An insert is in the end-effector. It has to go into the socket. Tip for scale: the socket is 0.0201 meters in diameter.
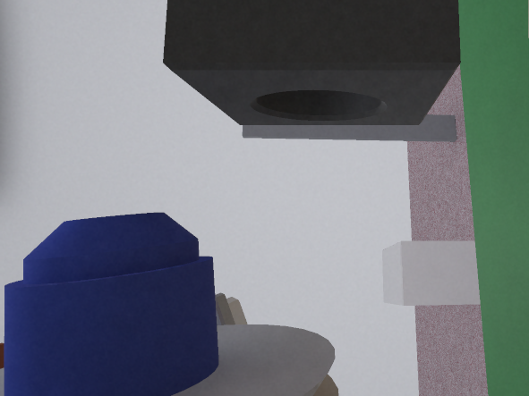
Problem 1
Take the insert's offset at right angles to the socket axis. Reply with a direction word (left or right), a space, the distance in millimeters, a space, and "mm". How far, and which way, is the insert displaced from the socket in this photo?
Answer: left 27.4 mm

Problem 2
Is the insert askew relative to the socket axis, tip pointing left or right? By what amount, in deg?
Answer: 6.1° left

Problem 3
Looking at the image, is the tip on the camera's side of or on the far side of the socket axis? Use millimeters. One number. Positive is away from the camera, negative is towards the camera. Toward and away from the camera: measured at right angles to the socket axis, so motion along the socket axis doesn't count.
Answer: -5.7

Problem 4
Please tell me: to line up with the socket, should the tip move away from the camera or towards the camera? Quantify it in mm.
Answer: 5.7 mm away

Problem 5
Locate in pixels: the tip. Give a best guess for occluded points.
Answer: [115, 216]

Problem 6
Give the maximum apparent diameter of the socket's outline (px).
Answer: 126

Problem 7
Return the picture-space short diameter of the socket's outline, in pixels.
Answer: 28

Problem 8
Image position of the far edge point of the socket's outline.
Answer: [309, 119]

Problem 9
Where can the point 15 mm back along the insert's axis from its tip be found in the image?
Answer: [119, 338]

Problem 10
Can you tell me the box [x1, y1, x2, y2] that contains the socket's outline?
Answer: [255, 91, 381, 119]

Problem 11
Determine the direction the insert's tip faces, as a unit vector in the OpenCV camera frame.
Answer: [-0.10, -0.98, 0.15]

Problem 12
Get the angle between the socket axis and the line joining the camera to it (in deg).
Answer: 77.1

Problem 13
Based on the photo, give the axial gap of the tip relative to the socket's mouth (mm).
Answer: 17.3

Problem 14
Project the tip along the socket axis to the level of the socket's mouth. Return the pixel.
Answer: [126, 86]

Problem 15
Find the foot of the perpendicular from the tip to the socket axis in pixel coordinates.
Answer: [317, 217]
